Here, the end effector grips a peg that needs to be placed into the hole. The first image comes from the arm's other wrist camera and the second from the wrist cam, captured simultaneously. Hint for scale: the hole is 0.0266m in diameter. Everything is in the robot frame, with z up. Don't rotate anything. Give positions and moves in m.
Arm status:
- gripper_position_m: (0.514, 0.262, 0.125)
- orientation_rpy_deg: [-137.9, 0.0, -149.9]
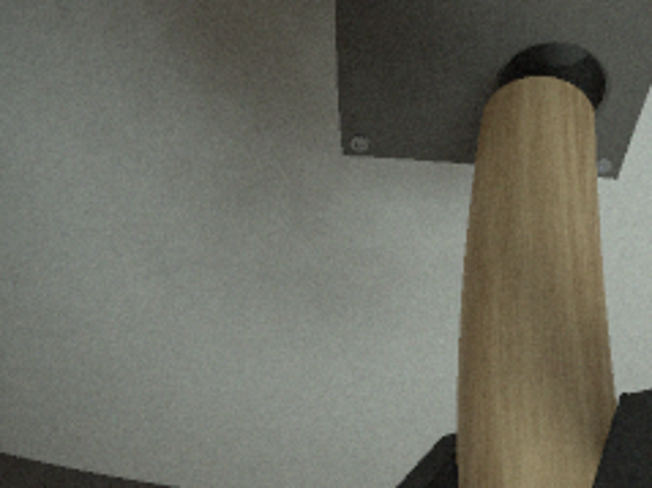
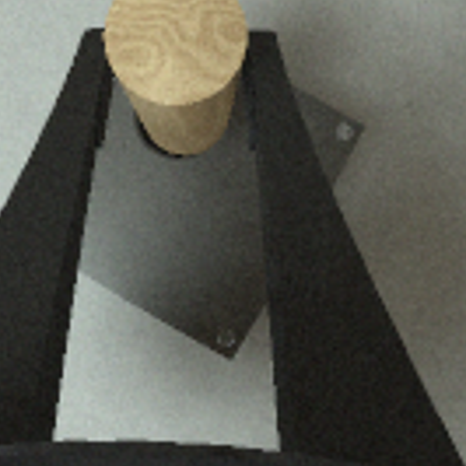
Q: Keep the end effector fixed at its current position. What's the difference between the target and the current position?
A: (0.000, 0.000, 0.000)
